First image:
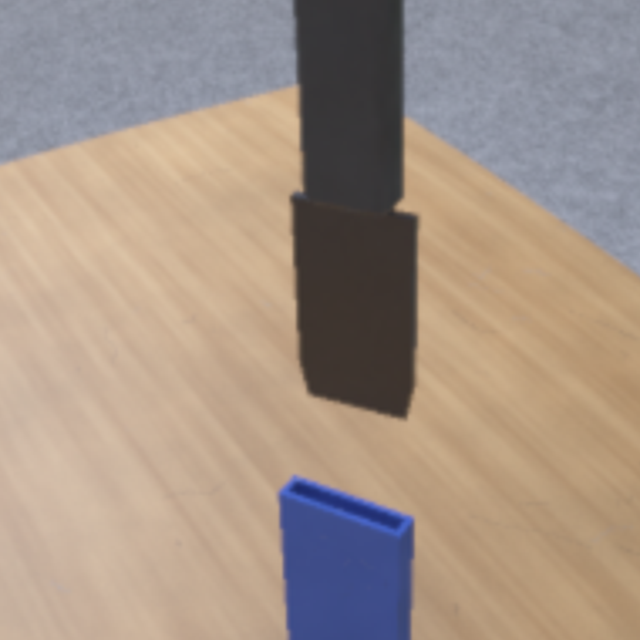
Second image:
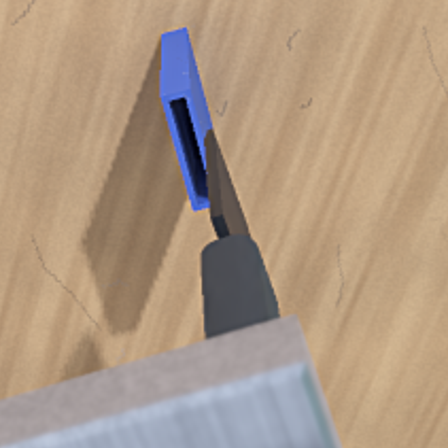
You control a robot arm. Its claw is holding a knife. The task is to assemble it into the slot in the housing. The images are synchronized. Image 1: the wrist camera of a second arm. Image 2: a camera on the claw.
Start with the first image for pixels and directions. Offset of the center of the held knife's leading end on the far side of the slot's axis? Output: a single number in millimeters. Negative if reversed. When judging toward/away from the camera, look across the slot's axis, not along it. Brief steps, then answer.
The first image: tip at (357, 406), slot at (345, 505)
The second image: tip at (226, 174), slot at (191, 151)
Let g be the gap along the axis, d the offset away from the first image's camera, and s the offset to the right in the first image
s ≈ 2.5 mm
In the first image it looks 18.3 mm out along the axis: 0.75 g + 0.66 d = 18.3
In the second image it looks 4.7 mm out along the axis: 0.37 g - 0.61 d + 0.7 s = 4.7
Solving: g = 18.7 mm, d = 6.5 mm
Final answer: 6.5
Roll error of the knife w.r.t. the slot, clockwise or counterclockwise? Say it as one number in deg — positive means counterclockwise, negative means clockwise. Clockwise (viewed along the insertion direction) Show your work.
Across its tip, its midline runs from (309, 393) to (406, 419)
Matched to the slot, that would run from (311, 391) to (404, 421)
So it's rolled about 5° counterclockwise
Final answer: 5
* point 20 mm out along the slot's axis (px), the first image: (343, 422)
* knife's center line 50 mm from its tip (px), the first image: (352, 162)
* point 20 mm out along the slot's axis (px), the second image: (193, 190)
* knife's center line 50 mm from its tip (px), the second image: (241, 300)
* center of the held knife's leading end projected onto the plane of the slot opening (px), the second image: (222, 139)
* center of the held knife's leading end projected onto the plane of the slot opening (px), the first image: (358, 483)
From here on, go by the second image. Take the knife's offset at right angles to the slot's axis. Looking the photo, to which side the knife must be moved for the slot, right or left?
Left
